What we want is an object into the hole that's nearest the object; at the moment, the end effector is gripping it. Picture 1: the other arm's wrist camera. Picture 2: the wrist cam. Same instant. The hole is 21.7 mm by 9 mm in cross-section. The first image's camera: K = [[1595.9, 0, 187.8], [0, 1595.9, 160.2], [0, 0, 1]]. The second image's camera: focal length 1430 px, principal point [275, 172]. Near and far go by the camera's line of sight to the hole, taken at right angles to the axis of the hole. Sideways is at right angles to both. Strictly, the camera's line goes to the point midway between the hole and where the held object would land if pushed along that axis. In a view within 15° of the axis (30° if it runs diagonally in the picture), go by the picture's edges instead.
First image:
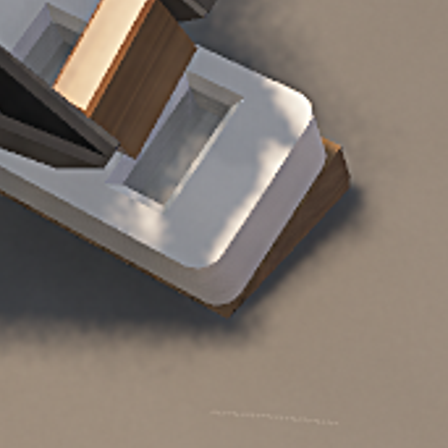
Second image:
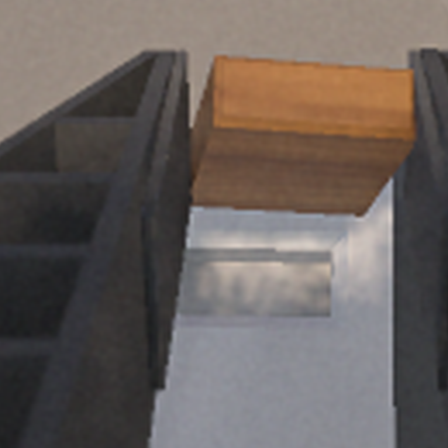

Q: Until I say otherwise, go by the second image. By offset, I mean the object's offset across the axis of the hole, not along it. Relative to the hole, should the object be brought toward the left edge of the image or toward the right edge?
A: It should be brought toward the left edge.

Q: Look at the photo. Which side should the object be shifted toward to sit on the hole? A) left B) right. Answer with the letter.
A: A

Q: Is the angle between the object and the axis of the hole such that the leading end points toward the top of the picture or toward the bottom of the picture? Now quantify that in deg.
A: 4° down

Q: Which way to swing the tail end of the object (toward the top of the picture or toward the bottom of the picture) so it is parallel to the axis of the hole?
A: Down

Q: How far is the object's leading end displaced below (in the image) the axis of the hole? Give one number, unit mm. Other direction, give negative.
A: -4.9
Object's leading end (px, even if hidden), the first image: [148, 95]
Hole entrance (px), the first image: [174, 140]
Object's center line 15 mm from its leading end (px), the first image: [119, 66]
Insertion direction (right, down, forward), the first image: [0.22, 0.45, 0.87]
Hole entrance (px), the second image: [248, 278]
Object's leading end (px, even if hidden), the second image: [274, 182]
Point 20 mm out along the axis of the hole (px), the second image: [242, 238]
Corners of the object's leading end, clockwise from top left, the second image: [193, 153], [353, 163], [354, 211], [192, 202]
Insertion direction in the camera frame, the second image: [0.02, 0.30, 0.95]
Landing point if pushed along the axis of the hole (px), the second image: [277, 241]
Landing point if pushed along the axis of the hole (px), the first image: [185, 169]
